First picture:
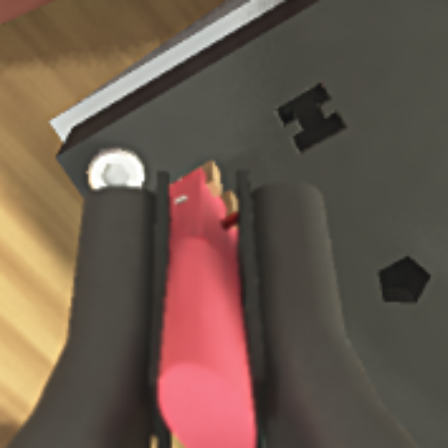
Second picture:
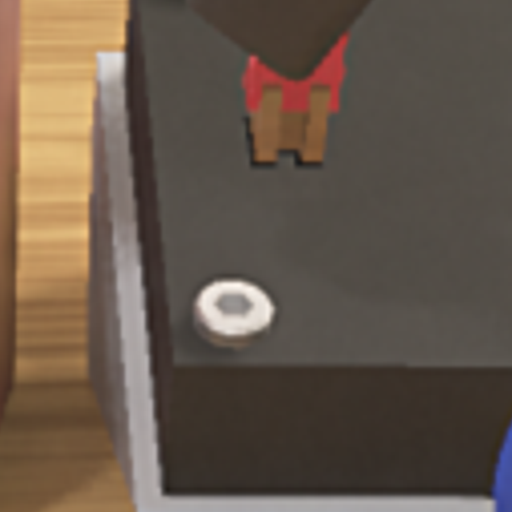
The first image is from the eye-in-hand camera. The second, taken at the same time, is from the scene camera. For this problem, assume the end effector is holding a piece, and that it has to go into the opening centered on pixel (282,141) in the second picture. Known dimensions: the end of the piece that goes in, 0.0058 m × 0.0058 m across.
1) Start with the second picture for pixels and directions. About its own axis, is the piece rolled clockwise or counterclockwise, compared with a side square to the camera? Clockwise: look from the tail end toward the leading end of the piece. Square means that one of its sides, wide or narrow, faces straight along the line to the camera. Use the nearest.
counterclockwise
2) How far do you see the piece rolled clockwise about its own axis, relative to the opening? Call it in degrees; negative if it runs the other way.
0
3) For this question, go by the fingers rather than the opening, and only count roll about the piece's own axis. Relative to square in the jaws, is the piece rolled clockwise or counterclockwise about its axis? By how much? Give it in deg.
30° counterclockwise
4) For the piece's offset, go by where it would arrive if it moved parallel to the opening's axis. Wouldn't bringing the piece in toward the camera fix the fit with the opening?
No
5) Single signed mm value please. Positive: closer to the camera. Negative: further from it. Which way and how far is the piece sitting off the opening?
15
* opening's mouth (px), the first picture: (310, 118)
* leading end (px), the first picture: (203, 193)
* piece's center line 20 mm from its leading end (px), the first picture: (204, 258)
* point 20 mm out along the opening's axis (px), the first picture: (333, 161)
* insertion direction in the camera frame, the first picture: [-0.05, -0.34, 0.94]
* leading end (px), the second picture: (286, 140)
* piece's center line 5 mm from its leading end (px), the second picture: (291, 97)
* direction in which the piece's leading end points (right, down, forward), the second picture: [-0.02, 0.74, 0.67]
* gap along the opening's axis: 13 mm
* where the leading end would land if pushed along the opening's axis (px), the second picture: (274, 247)
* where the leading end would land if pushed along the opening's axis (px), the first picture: (202, 162)
